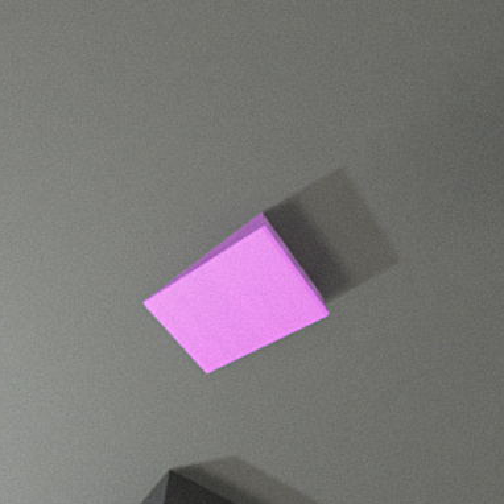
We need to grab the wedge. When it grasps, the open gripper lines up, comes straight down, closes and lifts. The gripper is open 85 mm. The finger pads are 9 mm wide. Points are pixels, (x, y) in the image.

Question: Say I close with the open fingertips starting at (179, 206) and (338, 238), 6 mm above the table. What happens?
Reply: It slips out as the fingers close.
